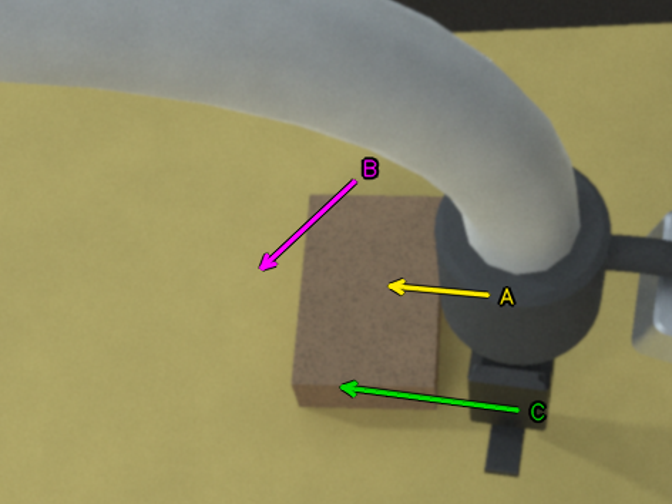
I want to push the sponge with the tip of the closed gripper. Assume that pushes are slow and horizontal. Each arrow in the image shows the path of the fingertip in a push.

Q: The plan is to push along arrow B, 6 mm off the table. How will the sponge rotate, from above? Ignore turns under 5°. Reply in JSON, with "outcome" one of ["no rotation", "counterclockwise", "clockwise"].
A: {"outcome": "counterclockwise"}
